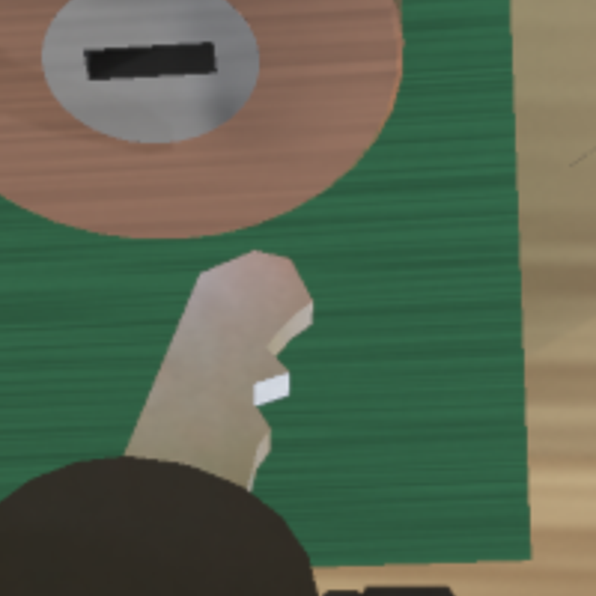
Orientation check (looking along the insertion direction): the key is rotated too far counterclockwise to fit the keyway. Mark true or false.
False

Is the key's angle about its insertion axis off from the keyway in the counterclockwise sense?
No.

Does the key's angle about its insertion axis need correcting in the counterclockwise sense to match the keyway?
Yes.

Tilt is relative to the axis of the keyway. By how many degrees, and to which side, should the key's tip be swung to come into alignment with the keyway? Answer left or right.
15 degrees, left

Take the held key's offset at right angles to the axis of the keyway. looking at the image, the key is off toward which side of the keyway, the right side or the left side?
the right side

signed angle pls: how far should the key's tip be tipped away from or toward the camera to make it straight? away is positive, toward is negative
+2°

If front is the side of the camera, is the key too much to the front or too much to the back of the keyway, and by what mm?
Too much to the back, 10.9 mm.
